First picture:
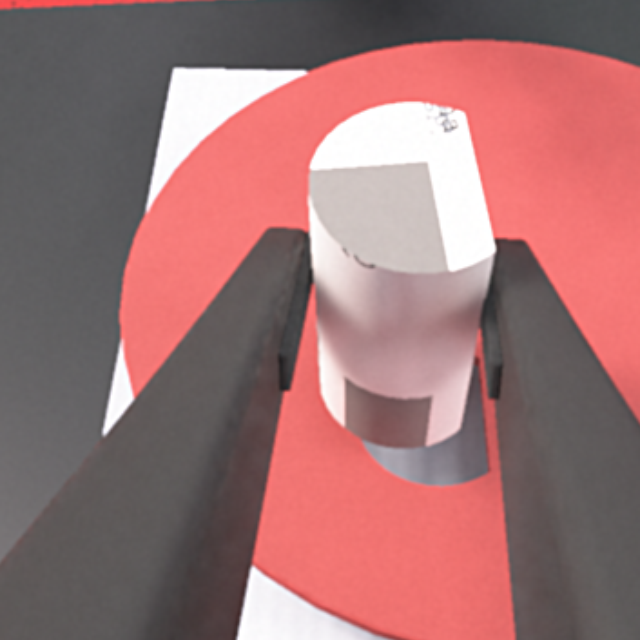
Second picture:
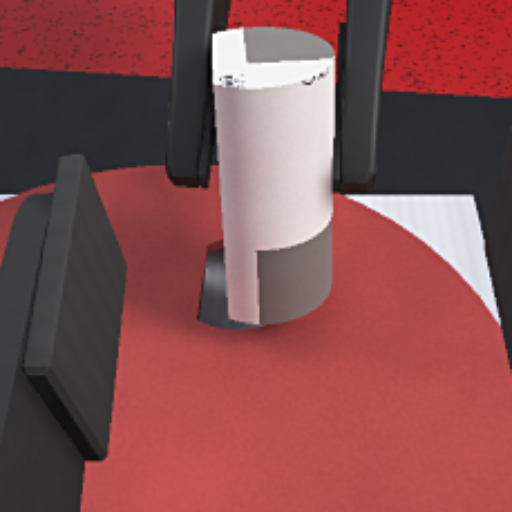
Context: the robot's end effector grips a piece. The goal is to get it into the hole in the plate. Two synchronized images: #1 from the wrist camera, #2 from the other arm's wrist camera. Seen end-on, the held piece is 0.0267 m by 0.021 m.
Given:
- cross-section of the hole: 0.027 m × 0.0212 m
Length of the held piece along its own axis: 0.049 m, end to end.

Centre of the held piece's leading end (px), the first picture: (402,372)
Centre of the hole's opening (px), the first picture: (437,412)
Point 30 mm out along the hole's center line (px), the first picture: (451,295)
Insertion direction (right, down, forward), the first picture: [-0.07, 0.66, 0.75]
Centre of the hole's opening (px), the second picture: (238,280)
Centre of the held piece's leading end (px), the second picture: (264,279)
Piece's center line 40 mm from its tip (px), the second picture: (258,100)
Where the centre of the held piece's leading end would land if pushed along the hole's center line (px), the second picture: (265,296)
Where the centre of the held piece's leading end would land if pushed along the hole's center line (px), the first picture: (401,389)
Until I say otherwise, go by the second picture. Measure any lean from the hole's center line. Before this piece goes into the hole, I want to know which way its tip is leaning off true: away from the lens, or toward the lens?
Toward the lens
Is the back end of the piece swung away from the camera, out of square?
Yes
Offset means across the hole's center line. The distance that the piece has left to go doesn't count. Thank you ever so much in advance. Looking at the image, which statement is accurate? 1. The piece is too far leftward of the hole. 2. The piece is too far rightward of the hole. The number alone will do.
2
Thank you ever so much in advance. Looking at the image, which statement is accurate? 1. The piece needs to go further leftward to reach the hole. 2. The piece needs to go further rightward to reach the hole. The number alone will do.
1
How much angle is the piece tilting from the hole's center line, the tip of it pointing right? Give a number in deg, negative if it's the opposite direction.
-1
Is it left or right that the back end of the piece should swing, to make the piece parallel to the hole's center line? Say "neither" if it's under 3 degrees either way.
neither
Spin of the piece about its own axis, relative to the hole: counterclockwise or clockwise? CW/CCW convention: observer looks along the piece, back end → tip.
Counterclockwise
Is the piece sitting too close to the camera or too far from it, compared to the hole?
Too close
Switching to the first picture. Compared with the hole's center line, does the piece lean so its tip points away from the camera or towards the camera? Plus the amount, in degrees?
Away, 7 degrees
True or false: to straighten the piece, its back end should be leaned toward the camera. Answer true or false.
false
